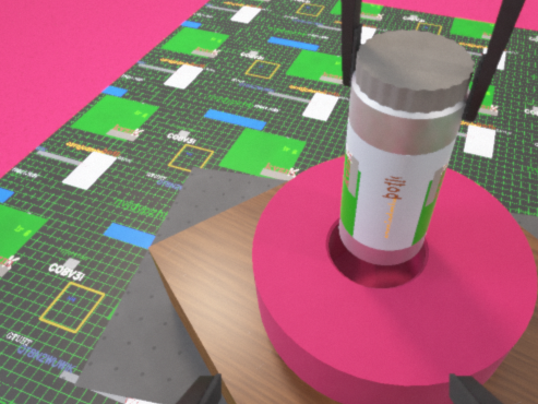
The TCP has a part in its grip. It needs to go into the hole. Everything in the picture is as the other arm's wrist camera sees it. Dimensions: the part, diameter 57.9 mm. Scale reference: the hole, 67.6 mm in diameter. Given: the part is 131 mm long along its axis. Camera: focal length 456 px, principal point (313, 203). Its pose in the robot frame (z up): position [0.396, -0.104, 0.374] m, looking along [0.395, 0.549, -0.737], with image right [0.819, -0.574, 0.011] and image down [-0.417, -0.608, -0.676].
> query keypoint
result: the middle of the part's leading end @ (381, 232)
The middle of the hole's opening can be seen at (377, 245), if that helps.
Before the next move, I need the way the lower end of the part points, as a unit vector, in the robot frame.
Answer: [0.00, 0.00, -1.00]
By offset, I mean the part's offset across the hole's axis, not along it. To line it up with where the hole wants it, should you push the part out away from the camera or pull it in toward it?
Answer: Pull in
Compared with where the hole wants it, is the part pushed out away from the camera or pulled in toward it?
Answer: Pushed out
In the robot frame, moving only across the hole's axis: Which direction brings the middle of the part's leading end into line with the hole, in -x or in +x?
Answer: -x
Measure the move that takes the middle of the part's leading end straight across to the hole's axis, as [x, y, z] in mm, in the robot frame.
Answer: [-3.5, -1.7, 0.0]
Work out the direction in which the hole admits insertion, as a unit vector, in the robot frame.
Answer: [0.00, 0.00, -1.00]
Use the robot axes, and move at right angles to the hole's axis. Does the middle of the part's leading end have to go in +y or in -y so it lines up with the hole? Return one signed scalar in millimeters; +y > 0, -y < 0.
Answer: -1.7
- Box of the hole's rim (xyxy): [328, 209, 425, 286]
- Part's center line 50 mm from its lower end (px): (391, 180)
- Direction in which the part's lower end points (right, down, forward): [-0.01, 0.68, 0.74]
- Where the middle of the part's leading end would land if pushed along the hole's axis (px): (379, 241)
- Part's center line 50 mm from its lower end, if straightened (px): (391, 180)
